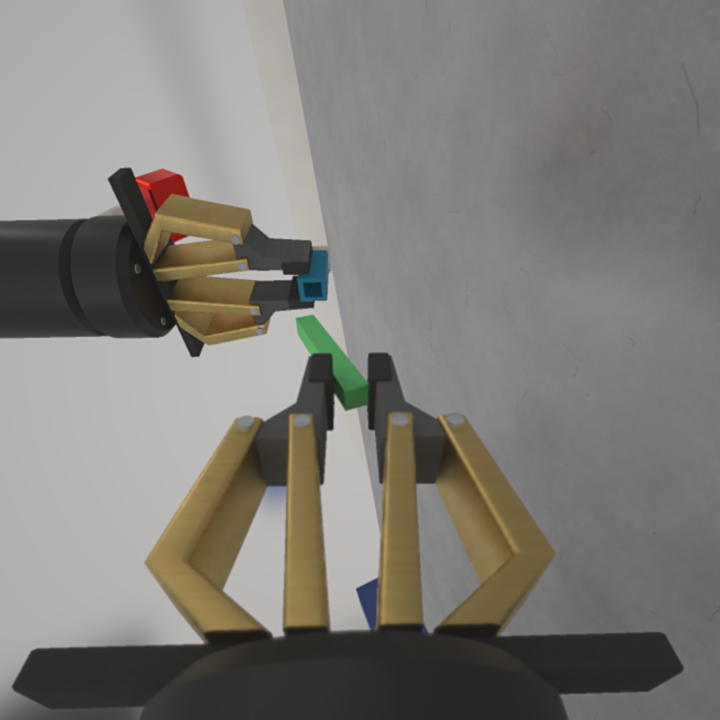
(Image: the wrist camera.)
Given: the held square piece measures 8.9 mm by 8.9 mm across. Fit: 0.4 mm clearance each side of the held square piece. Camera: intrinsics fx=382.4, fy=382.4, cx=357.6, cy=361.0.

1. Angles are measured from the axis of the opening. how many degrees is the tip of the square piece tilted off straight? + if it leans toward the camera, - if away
-20°

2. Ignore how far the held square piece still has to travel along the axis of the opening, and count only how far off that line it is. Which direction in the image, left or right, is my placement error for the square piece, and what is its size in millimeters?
Left, 2.0 mm

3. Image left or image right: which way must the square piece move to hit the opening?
Image right

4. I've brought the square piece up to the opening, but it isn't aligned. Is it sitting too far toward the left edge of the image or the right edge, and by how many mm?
The left edge, 2.0 mm

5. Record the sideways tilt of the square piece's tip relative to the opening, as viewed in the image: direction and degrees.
Left, 17°
